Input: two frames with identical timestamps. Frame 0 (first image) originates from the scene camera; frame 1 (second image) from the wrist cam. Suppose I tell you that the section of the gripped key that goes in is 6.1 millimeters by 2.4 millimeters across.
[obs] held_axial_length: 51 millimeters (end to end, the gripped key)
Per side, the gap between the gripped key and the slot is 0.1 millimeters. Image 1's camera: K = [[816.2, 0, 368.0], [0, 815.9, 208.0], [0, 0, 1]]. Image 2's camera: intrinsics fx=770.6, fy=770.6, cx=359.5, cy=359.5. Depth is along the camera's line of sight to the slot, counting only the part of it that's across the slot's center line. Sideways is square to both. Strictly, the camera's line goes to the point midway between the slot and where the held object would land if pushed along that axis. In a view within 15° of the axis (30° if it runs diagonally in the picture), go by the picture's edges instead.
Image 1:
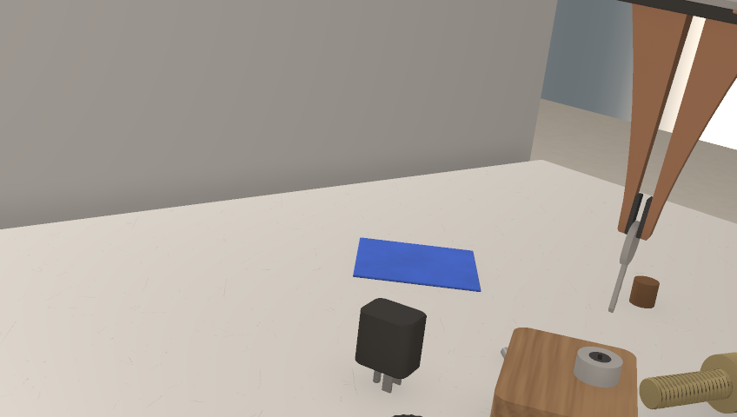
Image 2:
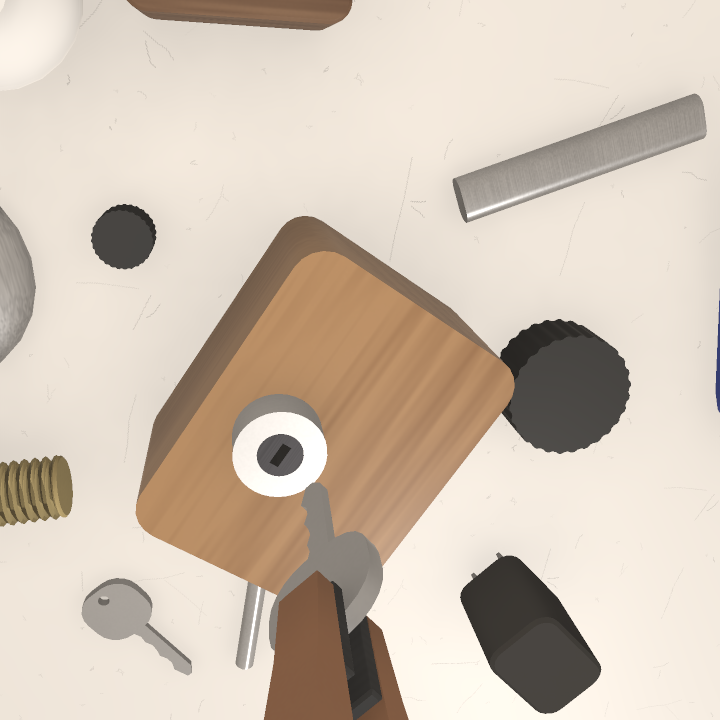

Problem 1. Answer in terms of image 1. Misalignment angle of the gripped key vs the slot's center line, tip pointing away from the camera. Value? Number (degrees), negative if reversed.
0
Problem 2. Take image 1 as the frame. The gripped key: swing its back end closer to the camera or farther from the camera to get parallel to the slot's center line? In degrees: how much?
0°
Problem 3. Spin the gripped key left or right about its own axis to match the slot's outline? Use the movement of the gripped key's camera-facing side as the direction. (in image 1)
Right
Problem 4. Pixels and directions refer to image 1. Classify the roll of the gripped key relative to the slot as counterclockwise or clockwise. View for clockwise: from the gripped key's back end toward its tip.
Clockwise
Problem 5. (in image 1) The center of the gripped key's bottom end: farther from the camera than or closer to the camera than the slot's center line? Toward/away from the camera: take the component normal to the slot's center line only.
Closer
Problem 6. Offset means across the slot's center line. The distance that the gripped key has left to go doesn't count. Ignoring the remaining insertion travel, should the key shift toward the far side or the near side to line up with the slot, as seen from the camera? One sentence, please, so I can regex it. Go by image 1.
It should shift toward the far side.
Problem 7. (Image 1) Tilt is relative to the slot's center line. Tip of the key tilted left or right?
Left
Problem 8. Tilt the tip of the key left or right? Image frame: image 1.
Right
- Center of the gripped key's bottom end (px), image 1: (610, 311)
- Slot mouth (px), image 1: (600, 357)
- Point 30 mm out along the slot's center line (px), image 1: (610, 307)
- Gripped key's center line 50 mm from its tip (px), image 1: (637, 224)
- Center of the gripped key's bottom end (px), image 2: (312, 488)
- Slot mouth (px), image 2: (280, 455)
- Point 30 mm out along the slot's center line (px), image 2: (288, 517)
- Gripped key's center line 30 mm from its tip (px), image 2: (321, 564)
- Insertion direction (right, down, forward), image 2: [-0.16, -0.34, 0.93]
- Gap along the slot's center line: 31.2 mm
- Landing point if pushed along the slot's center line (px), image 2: (299, 428)
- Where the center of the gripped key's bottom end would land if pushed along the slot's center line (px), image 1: (599, 364)
